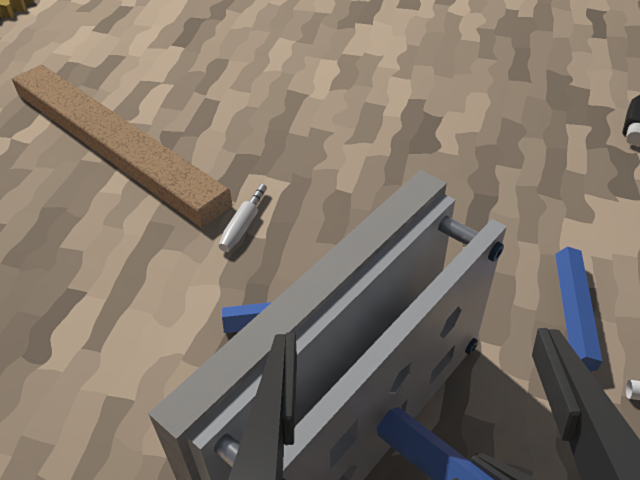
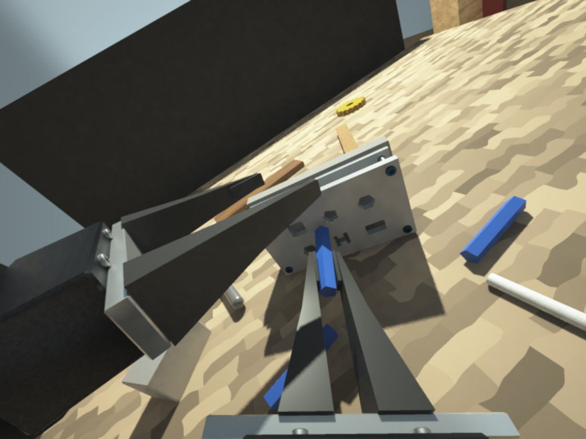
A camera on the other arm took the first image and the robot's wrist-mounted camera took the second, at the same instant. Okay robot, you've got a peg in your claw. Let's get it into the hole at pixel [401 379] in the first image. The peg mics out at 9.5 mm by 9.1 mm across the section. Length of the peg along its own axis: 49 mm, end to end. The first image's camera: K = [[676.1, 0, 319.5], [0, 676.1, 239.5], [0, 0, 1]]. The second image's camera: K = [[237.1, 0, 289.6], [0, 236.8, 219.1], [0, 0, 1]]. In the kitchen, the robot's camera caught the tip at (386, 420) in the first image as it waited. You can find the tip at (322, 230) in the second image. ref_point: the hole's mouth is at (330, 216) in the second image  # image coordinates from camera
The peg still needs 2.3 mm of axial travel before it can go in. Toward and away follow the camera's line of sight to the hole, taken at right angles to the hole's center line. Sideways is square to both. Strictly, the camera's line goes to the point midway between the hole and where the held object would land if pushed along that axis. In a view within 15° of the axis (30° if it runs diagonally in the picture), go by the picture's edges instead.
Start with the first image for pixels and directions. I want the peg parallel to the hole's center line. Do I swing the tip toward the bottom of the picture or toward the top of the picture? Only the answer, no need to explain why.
Down

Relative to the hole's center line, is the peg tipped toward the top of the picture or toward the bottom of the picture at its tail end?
Down

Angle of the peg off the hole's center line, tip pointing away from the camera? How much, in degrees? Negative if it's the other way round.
1

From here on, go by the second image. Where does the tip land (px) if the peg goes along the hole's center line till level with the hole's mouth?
(321, 228)

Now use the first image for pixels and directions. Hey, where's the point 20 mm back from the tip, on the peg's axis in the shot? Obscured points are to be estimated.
(448, 468)

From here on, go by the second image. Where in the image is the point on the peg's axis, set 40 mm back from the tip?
(326, 278)

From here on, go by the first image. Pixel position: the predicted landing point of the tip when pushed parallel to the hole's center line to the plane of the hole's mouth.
(379, 415)

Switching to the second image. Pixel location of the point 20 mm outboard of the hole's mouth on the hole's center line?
(334, 236)

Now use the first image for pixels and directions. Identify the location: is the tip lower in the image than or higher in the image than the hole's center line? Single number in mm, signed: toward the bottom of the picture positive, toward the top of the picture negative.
11.2

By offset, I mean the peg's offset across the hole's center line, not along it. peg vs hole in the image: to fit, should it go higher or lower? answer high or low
high

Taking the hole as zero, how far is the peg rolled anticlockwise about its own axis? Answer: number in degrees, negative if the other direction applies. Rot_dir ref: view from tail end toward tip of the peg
-26

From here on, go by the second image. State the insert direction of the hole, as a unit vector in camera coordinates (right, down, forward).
[0.01, -0.59, 0.81]

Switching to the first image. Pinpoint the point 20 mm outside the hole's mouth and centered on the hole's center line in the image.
(464, 423)

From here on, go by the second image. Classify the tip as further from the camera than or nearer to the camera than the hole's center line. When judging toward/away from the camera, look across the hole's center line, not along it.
Further

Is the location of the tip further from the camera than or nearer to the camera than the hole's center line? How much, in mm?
Further, 8.9 mm
